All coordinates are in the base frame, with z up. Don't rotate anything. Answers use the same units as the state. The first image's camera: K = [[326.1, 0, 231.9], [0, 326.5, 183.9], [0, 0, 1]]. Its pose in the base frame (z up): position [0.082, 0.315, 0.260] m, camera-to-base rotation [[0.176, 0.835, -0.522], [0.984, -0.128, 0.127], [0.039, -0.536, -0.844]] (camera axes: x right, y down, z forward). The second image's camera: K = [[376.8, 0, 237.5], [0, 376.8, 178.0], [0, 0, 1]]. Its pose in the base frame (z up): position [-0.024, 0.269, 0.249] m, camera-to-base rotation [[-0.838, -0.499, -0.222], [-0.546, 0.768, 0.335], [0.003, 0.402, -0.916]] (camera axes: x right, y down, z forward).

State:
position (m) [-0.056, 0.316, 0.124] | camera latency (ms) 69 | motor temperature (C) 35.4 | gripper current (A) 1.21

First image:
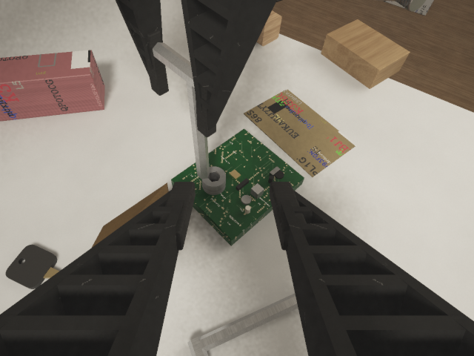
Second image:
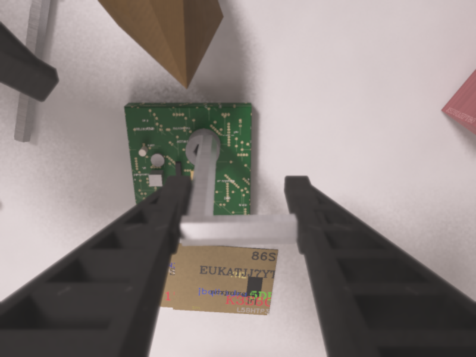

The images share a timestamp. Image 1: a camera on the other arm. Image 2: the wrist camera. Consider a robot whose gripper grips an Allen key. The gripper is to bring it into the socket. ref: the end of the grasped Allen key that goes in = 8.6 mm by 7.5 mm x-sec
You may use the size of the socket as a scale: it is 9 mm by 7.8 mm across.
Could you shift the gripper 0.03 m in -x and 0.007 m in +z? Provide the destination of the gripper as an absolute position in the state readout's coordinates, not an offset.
[-0.086, 0.316, 0.131]
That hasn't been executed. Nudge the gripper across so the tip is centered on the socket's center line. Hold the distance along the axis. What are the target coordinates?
[-0.057, 0.323, 0.124]
